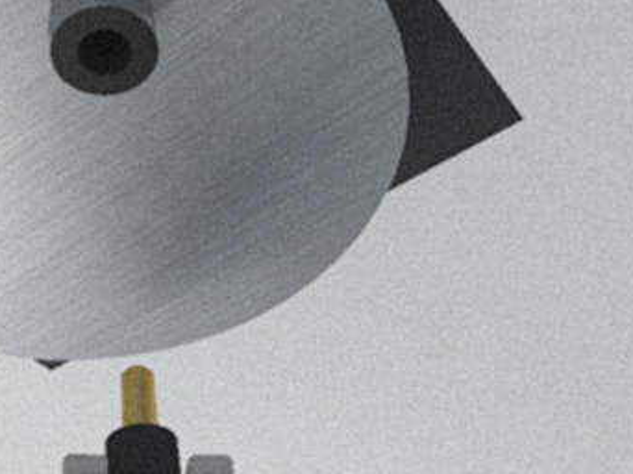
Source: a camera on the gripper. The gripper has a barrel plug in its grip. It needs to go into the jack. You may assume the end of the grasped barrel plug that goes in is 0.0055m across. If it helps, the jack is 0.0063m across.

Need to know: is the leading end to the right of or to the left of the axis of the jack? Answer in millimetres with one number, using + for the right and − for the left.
3

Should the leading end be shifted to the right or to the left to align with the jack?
Left

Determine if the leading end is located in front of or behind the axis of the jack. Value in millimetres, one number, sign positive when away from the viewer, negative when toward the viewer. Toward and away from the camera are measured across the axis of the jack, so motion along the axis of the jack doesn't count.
61

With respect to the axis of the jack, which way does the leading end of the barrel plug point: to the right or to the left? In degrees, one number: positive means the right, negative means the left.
-1

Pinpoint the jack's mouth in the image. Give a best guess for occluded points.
[104, 52]

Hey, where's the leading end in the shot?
[137, 372]

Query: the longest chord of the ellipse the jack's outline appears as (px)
56

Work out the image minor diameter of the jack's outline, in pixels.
46

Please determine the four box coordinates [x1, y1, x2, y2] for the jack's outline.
[76, 29, 132, 74]

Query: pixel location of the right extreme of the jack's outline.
[132, 51]

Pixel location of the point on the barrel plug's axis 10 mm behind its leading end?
[140, 436]

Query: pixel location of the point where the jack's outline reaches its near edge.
[103, 28]

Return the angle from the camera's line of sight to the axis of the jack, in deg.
35

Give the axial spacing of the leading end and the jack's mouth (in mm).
0

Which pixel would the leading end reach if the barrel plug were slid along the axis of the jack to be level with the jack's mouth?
[137, 371]
